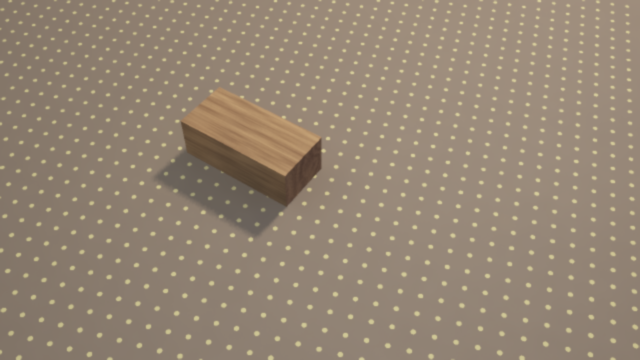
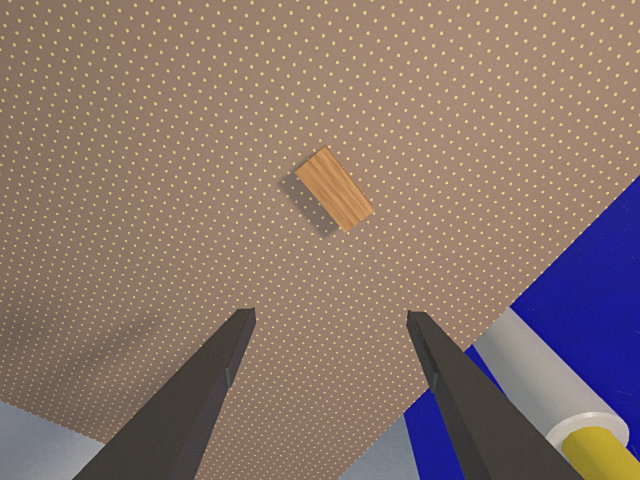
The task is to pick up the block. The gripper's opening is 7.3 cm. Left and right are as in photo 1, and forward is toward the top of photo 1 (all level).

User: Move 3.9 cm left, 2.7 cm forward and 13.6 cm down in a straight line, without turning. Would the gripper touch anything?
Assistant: Yes.
